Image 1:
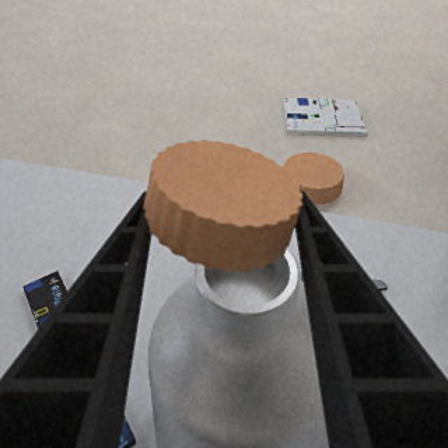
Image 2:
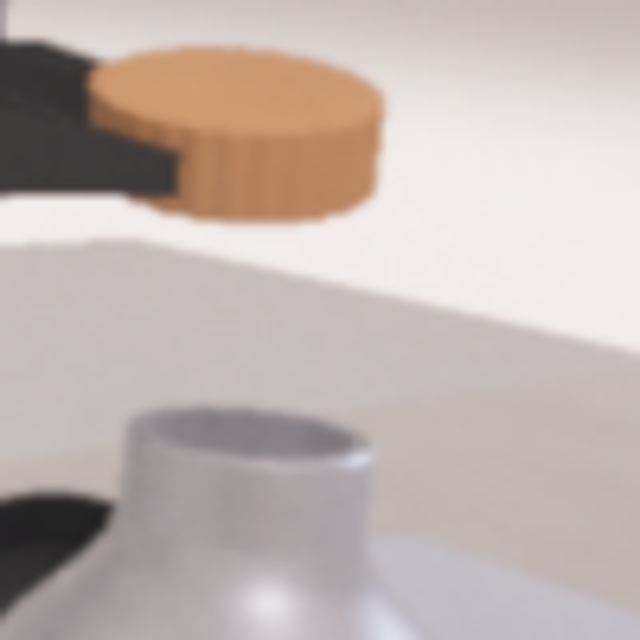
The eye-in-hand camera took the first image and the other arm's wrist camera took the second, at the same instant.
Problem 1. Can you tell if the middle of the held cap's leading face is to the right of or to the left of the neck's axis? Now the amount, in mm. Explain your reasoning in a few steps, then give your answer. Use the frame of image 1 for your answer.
Lower end at [217, 217], neck at [246, 268]
Gap along the axis ≈ 37.6 mm
Pushed straight on, it lands at [218, 302]
Its miss has a component of 28.3 px to the left
Scale that way ≈ 2.79 px/mm
Offset = 28.3 / 2.79 = 10.1 mm
Answer: left, 10.1 mm
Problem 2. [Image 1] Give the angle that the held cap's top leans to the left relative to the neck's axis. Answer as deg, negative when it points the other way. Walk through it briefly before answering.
Lower end at [217, 217]
10 mm back along its center line: [224, 190]
If it were straight, that would be at [217, 192]
The difference has a component of 6.8 px to the right
At about 3.29 px/mm, that's 6.8 / 3.29 = 2.1 mm
Its top leans asin(2.1 / 10) = 12° that way, so its lower end points to the left
Answer: -12
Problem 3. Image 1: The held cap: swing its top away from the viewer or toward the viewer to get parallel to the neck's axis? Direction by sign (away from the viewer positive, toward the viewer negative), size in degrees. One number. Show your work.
If it were straight, the held cap would be seen about 48° from end-on
It's seen about 56° from end-on
Its top leans 56 - 48 = 8° away from the viewer, so its lower end points toward the viewer
Answer: -8
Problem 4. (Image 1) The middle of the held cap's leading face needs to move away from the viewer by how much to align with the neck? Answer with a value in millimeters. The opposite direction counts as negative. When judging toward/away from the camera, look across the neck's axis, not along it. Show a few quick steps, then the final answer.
Image 1: lower end at [217, 217], neck at [246, 268]
Image 2: lower end at [232, 174], neck at [250, 432]
Let g be the gap along the axis, d the offset away from image 1's camera, and s the offset to the right in image 1
s ≈ -10.1 mm
In image 1 it looks 14.3 mm out along the axis: 0.67 g + 0.74 d + 0.03 s = 14.3
In image 2 it looks 40.3 mm out along the axis: 0.98 g - 0.12 d - 0.18 s = 40.3
Solving: g = 37.5 mm, d = -14.2 mm
Answer: 14.2
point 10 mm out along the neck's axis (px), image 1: [247, 248]
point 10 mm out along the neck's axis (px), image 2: [256, 368]
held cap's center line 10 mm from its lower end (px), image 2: [237, 114]
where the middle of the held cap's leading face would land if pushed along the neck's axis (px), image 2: [211, 405]
